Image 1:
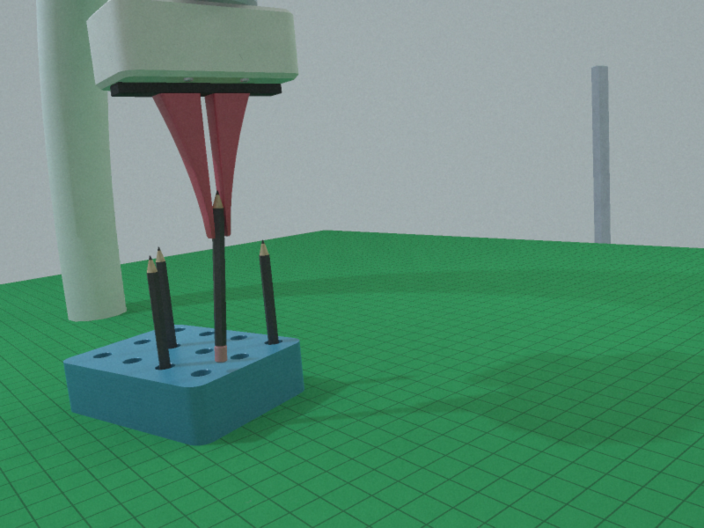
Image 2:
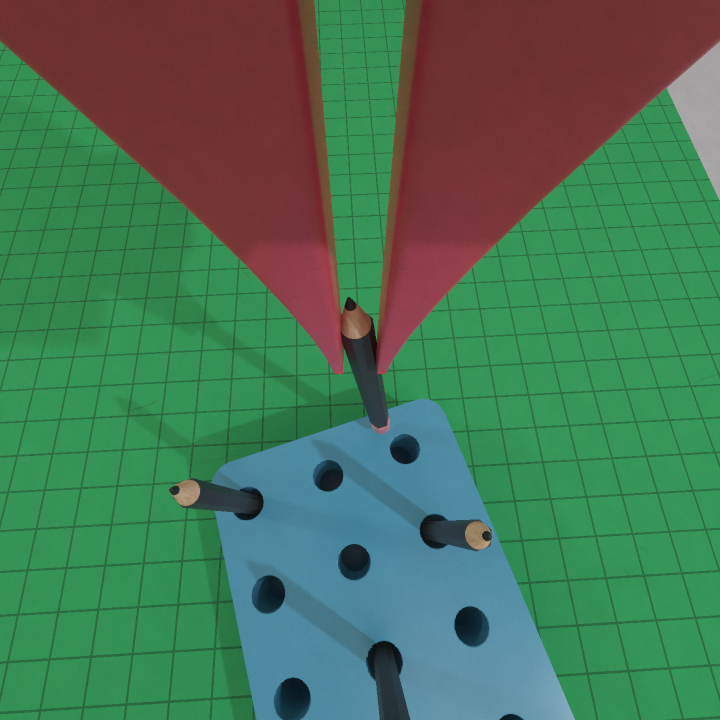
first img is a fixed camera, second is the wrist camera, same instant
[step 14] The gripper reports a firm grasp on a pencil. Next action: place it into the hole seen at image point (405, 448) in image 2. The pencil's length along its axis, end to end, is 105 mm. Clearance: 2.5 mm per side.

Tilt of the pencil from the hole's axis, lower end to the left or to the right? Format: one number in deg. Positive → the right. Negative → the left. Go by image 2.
+6

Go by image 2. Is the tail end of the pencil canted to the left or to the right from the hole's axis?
left

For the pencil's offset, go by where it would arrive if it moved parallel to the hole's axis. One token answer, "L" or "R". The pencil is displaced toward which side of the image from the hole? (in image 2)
L

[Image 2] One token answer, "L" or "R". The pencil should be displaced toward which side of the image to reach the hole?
R

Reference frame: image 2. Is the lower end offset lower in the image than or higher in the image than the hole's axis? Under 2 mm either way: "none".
higher

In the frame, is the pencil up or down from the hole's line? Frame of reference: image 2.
It's up from the line in the frame.
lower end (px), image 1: (221,361)
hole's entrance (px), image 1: (201,372)
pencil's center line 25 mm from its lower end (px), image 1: (220,321)
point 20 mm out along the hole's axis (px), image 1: (197,341)
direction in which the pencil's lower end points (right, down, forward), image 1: [0.00, 0.99, 0.10]
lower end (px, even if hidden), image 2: (381,425)
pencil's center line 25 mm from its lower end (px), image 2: (377,410)
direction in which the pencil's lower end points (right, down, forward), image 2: [0.10, 0.36, 0.93]
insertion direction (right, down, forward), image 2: [0.00, 0.37, 0.93]
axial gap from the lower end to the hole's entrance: 6.3 mm
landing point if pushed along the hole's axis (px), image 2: (380,428)
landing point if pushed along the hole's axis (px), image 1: (222,371)

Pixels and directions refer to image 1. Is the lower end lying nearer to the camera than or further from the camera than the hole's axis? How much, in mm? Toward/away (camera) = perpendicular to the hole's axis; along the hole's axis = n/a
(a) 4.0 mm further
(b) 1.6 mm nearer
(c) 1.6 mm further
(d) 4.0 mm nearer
d
